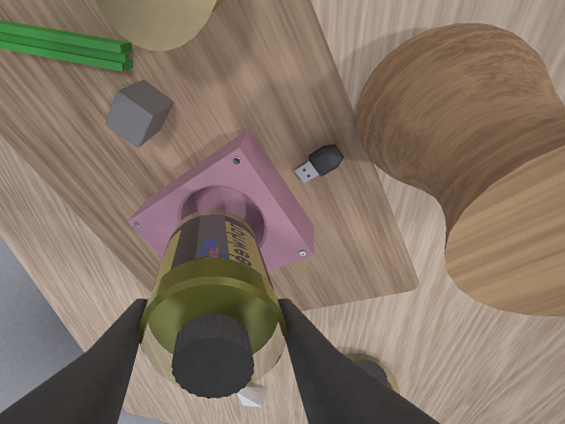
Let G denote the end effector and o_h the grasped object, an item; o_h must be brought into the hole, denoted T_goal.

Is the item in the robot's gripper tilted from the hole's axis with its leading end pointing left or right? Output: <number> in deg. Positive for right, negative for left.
-9.5

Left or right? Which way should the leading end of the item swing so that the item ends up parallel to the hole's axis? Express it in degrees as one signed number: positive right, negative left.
9.5

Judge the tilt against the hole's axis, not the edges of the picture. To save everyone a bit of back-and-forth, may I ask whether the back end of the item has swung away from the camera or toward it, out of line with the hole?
Toward

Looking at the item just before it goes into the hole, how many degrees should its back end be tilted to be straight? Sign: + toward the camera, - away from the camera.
-19.3°

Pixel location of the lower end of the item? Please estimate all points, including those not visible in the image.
(212, 250)

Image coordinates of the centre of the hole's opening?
(220, 226)

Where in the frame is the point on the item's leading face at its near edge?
(226, 213)

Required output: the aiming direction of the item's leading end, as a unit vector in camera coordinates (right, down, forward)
[0.00, -0.39, 0.92]

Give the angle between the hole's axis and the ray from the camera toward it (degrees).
38.3

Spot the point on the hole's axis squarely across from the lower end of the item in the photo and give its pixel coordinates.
(210, 252)

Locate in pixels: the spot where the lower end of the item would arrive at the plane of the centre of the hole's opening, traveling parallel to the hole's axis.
(223, 225)
